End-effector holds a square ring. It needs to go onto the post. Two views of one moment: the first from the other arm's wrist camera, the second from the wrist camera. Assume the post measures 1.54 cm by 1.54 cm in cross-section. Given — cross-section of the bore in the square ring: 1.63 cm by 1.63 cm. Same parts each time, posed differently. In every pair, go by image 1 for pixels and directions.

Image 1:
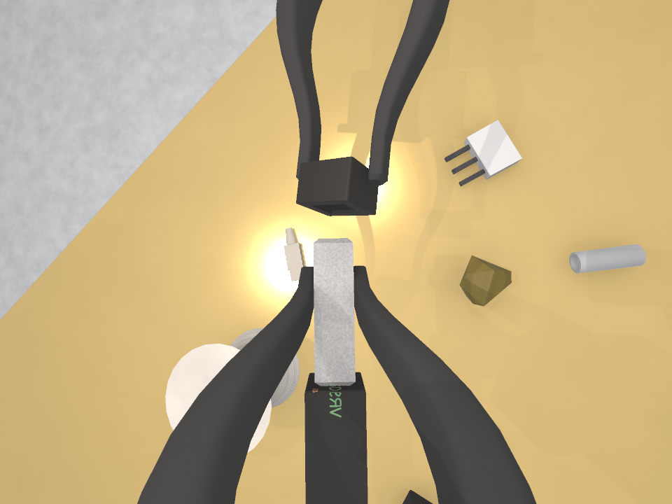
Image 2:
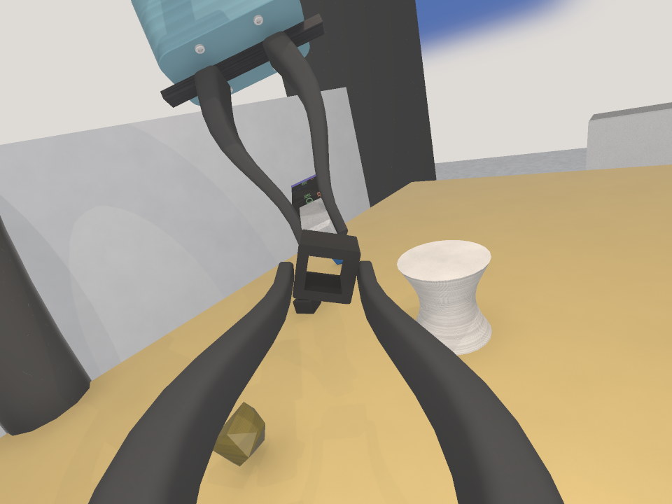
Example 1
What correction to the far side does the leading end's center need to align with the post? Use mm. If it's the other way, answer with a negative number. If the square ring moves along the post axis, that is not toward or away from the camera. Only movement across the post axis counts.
-4
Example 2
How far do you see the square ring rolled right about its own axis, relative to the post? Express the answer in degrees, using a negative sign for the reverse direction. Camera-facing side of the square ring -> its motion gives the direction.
-33
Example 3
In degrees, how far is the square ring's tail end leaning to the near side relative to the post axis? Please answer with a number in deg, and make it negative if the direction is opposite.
-2
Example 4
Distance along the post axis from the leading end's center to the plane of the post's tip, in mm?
13 mm

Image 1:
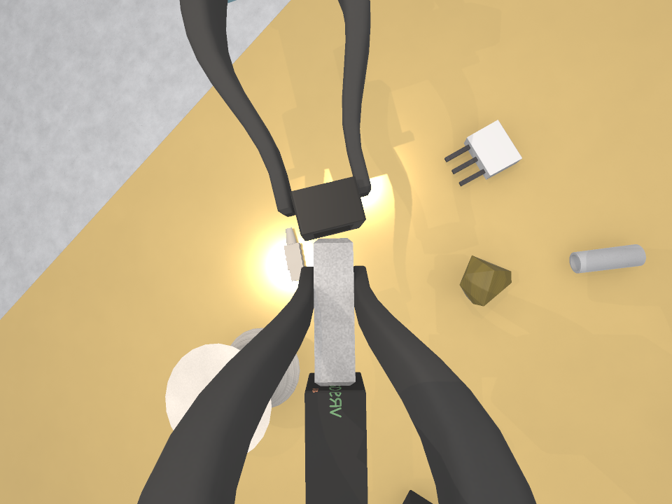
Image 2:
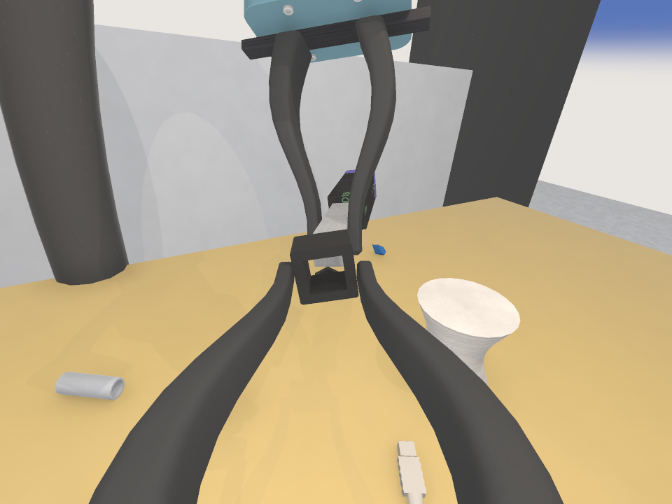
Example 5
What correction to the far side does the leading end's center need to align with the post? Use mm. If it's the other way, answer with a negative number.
0
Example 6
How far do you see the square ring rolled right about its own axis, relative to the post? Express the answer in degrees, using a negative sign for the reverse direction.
1
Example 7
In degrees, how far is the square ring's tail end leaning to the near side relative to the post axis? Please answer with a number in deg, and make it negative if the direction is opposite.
0
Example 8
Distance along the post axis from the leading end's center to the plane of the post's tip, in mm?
3 mm
